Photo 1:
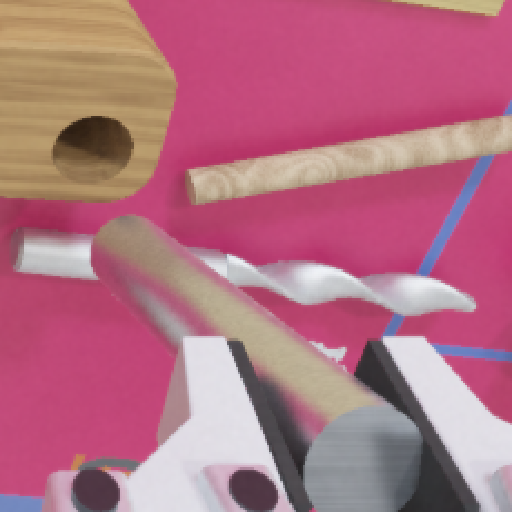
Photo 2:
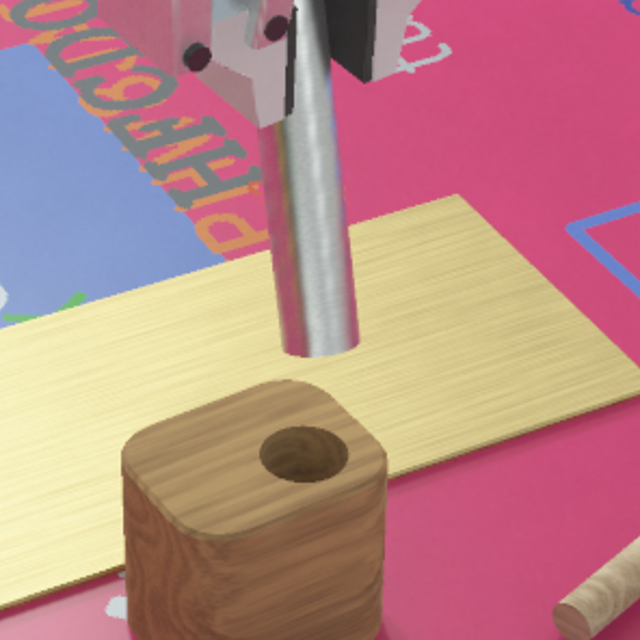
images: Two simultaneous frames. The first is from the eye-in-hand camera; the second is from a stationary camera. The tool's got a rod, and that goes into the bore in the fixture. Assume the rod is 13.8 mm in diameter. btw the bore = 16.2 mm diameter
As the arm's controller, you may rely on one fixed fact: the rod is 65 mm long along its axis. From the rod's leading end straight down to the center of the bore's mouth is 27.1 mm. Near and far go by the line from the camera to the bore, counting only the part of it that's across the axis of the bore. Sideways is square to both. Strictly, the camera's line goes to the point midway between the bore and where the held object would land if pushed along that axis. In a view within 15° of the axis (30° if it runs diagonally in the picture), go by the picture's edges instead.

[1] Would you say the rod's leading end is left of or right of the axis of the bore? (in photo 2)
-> Right
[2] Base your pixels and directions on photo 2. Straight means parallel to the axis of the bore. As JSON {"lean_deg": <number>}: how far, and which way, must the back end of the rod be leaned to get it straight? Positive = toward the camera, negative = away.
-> {"lean_deg": 19}
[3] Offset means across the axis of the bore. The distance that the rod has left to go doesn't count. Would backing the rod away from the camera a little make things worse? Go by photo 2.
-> No
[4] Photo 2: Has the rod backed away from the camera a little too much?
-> No
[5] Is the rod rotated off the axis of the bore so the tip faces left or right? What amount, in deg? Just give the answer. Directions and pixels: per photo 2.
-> Right, 7°
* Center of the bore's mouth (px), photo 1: (92, 150)
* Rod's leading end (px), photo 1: (127, 252)
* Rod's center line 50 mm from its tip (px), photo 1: (286, 396)
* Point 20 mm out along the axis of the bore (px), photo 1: (117, 211)
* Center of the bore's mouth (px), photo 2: (304, 454)
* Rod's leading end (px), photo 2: (321, 344)
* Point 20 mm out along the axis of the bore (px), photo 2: (305, 366)
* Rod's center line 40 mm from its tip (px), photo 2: (296, 121)
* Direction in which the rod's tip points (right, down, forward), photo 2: [0.12, 0.95, 0.29]
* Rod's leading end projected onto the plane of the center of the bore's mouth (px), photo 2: (318, 463)
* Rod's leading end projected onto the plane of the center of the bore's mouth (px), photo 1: (92, 166)
